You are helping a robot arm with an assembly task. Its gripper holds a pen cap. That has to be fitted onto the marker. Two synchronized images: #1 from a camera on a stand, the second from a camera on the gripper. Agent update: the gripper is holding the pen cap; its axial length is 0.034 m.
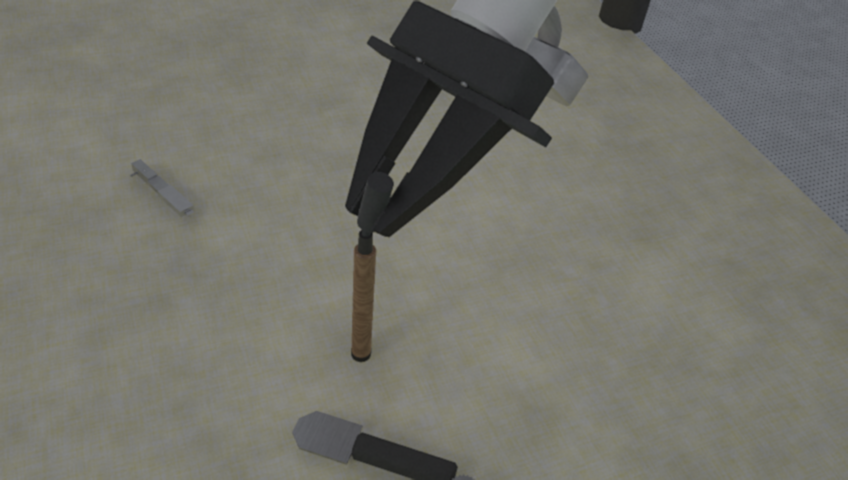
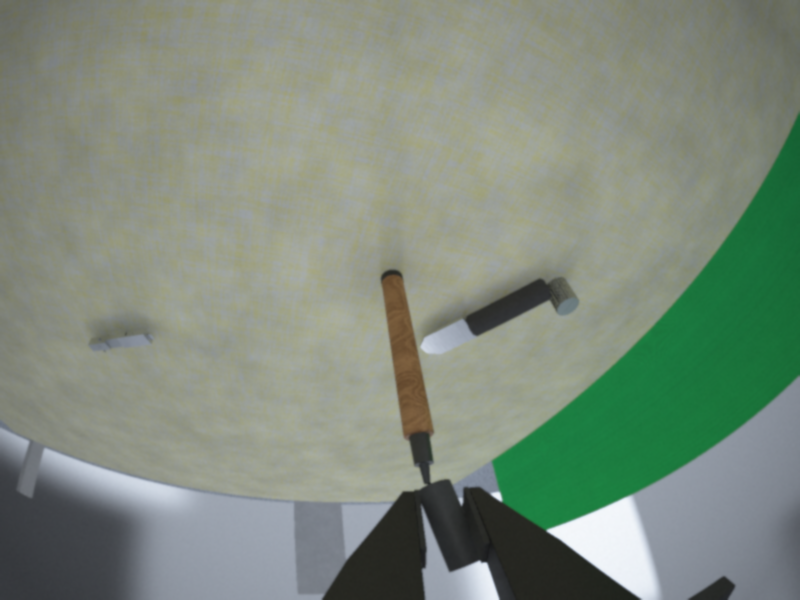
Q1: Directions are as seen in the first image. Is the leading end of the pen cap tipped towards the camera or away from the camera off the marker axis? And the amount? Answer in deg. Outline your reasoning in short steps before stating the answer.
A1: If it were straight, the pen cap would be seen about 46° from end-on
It's seen about 39° from end-on
Its rear end leans 46 - 39 = 7° towards the camera, so its leading end points away from the camera
=> away, 7°

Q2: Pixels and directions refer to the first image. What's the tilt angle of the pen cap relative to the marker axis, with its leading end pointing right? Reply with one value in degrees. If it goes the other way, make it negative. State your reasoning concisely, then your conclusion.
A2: Leading end at (369, 223)
30 mm back along its center line: (379, 187)
If it were straight, that would be at (371, 181)
The difference has a component of 8.4 px right
At about 1.94 px/mm, that's 8.4 / 1.94 = 4.3 mm
Its rear end leans asin(4.3 / 30) = 8° that way, so its leading end points left
=> -8
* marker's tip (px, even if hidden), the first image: (366, 223)
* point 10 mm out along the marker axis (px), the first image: (366, 209)
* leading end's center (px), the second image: (433, 486)
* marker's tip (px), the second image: (427, 483)
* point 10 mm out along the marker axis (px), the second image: (431, 507)
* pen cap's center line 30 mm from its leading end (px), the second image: (462, 555)
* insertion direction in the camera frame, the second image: [-0.12, -0.70, 0.71]
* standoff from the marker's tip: 1.5 mm
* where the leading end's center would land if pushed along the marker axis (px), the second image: (432, 482)
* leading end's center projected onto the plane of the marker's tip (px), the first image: (369, 225)
